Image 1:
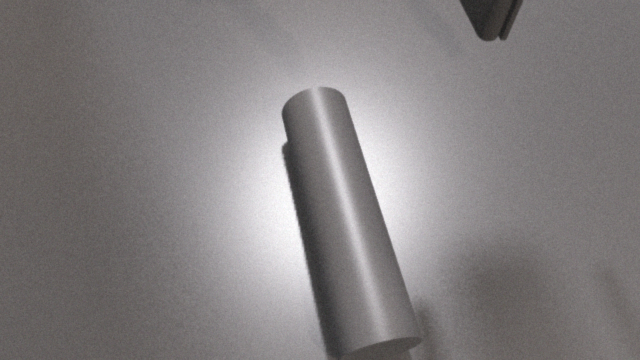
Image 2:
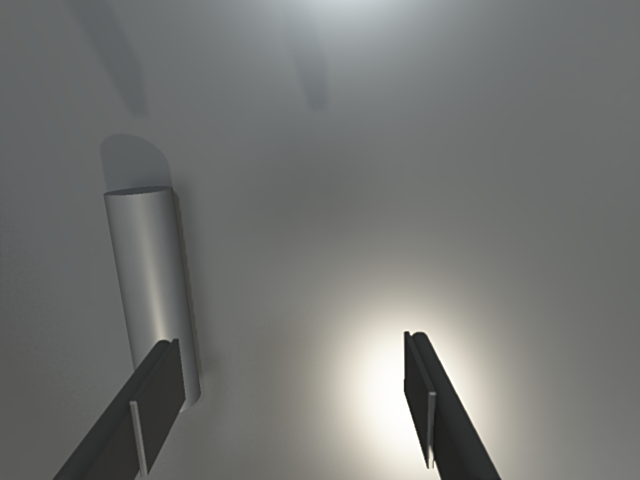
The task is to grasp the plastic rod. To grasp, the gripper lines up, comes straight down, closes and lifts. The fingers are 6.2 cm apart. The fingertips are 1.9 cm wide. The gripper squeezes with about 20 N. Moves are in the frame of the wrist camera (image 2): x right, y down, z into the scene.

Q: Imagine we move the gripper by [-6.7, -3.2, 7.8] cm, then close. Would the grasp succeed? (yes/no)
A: yes

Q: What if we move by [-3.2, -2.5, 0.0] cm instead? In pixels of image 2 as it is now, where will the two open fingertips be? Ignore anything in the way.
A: [70, 279] and [290, 271]

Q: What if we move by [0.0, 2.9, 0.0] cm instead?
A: [182, 470] and [403, 463]

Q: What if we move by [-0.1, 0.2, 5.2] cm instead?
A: [218, 336] and [375, 331]

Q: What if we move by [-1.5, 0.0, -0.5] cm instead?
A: [123, 373] and [351, 366]

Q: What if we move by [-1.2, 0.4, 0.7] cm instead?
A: [149, 374] and [357, 367]

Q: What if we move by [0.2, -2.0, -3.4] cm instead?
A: [144, 320] and [444, 310]

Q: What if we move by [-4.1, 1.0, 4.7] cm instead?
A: [113, 361] and [274, 356]
